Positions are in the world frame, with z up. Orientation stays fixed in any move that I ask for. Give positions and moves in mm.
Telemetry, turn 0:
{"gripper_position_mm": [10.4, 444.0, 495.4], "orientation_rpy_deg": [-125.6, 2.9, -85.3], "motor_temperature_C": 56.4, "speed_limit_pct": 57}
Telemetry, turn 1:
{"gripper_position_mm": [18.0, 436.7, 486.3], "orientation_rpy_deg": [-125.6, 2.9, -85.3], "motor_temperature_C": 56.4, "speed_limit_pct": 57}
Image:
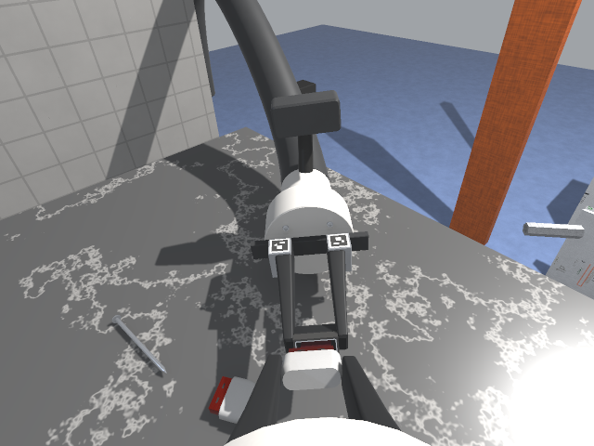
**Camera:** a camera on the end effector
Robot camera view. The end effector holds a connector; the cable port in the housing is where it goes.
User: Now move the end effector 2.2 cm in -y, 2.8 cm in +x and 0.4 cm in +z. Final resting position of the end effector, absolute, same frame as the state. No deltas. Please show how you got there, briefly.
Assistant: Now at [18.0, 436.7, 486.3]
Move by [28.0, -22.0, 4.0]
x: 18.0 + 28.0 = 46.0
y: 436.7 - 22.0 = 414.7
z: 486.3 + 4.0 = 490.3
Answer: [46.0, 414.7, 490.3]
